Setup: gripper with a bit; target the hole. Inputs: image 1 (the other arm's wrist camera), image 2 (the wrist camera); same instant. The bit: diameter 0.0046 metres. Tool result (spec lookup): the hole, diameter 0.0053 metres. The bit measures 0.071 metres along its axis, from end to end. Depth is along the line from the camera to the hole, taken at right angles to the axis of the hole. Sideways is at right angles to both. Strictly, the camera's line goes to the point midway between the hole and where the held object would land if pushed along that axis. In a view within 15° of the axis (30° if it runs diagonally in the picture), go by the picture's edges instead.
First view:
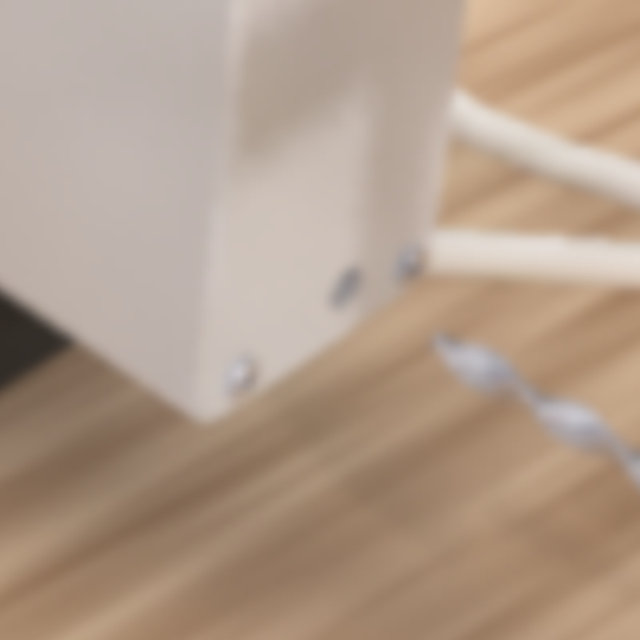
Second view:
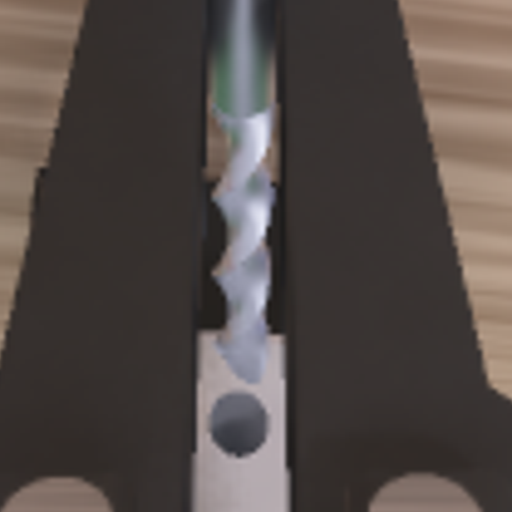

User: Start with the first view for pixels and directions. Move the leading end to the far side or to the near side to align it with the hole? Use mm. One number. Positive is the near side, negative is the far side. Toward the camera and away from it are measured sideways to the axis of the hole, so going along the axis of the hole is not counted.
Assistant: +1.9

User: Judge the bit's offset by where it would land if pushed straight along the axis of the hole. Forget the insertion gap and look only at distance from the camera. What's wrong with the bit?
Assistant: Too far from the camera.

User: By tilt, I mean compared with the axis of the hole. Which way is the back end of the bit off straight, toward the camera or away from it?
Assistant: Away from the camera, by 11°.

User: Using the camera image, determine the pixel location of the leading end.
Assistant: (437, 341)

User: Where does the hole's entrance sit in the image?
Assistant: (346, 288)

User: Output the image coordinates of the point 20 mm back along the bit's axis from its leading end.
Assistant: (597, 438)

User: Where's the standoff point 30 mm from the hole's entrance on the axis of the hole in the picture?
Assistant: (567, 424)

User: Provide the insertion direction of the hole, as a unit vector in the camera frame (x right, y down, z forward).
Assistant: [-0.74, -0.41, 0.53]

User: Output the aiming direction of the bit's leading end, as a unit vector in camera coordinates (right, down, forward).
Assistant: [-0.81, -0.46, 0.36]

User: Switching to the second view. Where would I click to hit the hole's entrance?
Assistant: (238, 423)

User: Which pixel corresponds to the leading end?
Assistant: (241, 362)

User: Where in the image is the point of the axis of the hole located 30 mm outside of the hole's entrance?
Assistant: (295, 296)

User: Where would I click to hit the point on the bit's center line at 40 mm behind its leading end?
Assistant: (242, 86)

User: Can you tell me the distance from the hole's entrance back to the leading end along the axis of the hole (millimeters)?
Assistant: 11.7 mm

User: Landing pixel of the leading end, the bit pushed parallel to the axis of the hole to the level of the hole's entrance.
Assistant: (222, 408)

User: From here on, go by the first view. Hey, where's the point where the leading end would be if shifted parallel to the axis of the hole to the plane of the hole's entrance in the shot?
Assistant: (354, 290)
